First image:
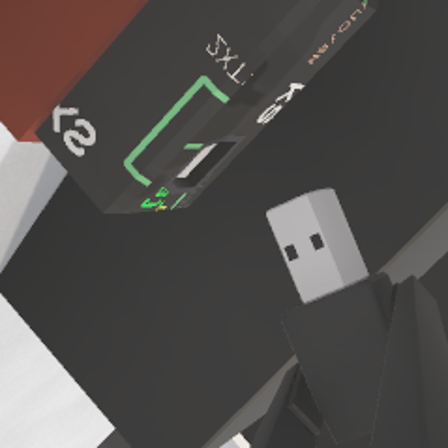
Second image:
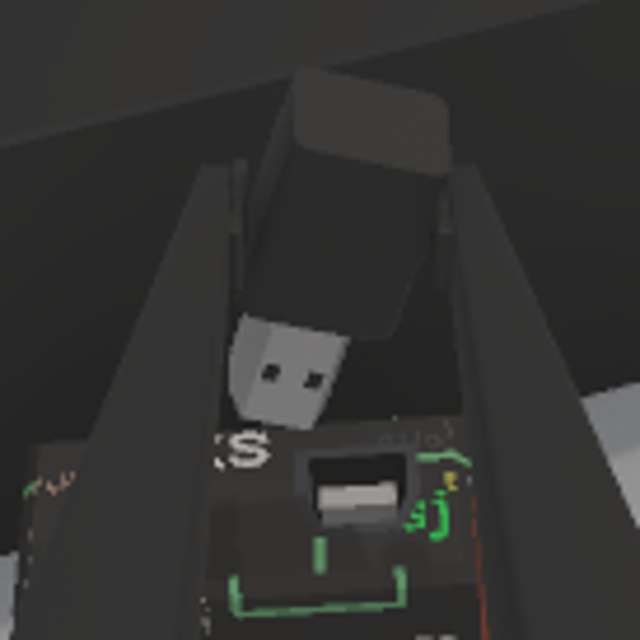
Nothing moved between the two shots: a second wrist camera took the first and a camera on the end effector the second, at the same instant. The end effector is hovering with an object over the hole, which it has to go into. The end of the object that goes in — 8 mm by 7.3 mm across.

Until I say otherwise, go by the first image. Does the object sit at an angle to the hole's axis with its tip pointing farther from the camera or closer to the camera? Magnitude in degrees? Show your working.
If it were straight, the object would be seen about 78° from end-on
It's seen about 85° from end-on
Its tail end leans 85 - 78 = 7° farther from the camera, so its tip points closer to the camera
=> Closer, 7°

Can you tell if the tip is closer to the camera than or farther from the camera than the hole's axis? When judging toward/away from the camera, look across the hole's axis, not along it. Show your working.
The first image: tip at [295, 200], hole at [201, 164]
The second image: tip at [275, 394], hole at [357, 489]
Let g be the gap along the axis, d the offset away from the first image's camera, and s the offset to the right in the first image
s ≈ 5.8 mm
In the first image it looks 10.3 mm out along the axis: 0.96 g + 0.29 d - 0.01 s = 10.3
In the second image it looks 8.3 mm out along the axis: 0.67 g + 0.69 d + 0.27 s = 8.3
Solving: g = 11.1 mm, d = -1.0 mm
=> Closer

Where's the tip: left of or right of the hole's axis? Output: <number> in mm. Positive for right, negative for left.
+5.8

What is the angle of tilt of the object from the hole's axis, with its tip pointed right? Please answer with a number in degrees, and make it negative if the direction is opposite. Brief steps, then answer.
Tip at [295, 200]
20 mm back along its center line: [358, 352]
If it were straight, that would be at [402, 325]
The difference has a component of 51.0 px left
At about 8.15 px/mm, that's 51.0 / 8.15 = 6.3 mm
Its tail end leans asin(6.3 / 20) = 18° that way, so its tip points right
=> +18

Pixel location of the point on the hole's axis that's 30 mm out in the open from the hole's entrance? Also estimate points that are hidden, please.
[360, 349]

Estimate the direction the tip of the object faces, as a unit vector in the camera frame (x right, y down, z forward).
[-0.38, -0.92, -0.09]

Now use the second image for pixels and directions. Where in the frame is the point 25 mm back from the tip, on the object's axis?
[357, 163]

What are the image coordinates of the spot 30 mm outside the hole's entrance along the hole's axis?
[329, 223]

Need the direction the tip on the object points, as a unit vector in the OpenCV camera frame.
[-0.26, 0.74, 0.62]

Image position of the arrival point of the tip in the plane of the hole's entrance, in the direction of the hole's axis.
[288, 487]

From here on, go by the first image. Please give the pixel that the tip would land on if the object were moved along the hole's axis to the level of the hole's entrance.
[236, 131]

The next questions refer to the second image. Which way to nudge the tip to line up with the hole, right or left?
Right
